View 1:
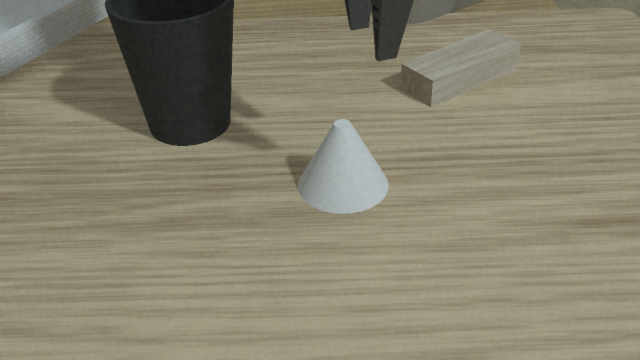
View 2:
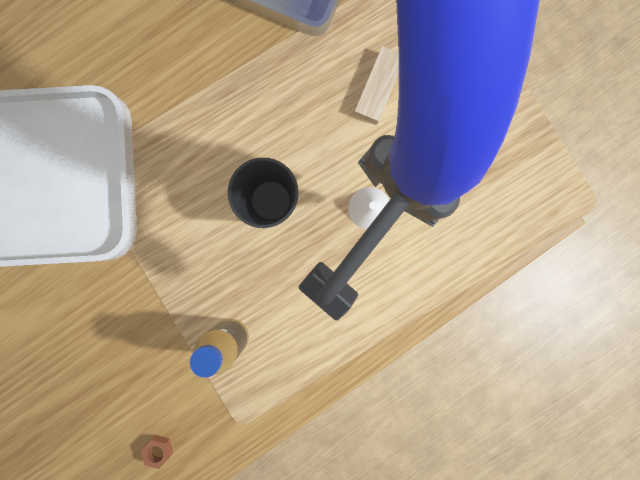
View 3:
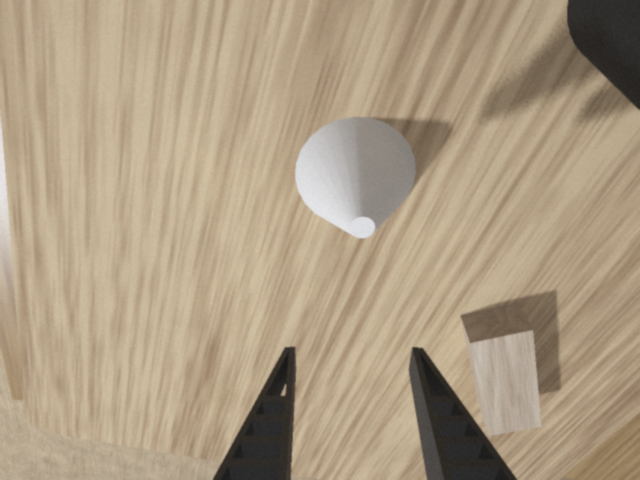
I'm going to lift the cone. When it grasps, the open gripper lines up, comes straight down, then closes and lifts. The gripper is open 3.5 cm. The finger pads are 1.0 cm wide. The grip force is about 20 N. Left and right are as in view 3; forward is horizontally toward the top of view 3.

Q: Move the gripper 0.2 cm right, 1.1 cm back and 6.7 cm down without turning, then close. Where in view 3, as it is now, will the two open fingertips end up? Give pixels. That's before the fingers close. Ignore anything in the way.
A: (309, 255) and (388, 255)

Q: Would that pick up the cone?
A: No
